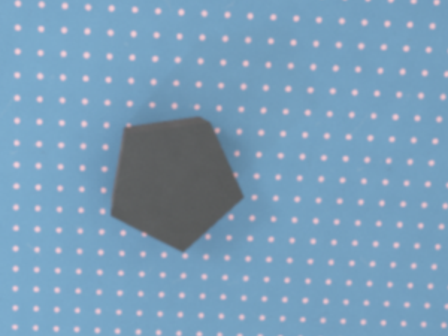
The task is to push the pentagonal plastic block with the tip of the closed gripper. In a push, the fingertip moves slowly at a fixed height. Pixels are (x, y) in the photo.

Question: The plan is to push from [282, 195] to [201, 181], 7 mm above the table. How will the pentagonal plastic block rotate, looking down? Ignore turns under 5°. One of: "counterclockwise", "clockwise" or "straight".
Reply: straight
